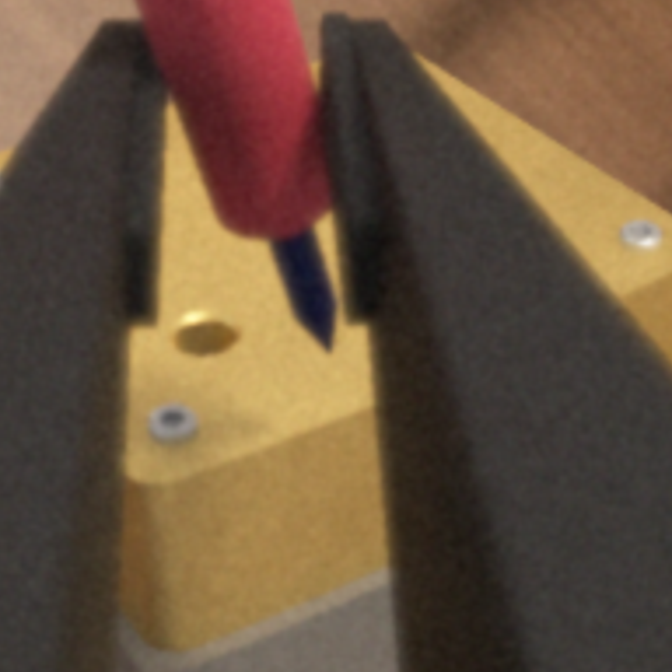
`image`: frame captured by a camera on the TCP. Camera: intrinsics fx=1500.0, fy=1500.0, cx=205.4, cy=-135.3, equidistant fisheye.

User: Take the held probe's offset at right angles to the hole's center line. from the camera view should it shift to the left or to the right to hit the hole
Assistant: to the left
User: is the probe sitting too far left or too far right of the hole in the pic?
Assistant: too far right
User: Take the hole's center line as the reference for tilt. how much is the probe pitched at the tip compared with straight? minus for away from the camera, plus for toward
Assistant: -13°
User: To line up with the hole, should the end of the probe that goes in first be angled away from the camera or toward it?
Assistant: toward
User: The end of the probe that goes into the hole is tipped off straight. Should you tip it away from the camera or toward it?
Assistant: toward
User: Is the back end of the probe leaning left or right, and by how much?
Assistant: Left, 12°
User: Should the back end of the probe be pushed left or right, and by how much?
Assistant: Right, 12°
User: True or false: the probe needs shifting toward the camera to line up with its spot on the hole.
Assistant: False
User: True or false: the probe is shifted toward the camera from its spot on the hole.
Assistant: True
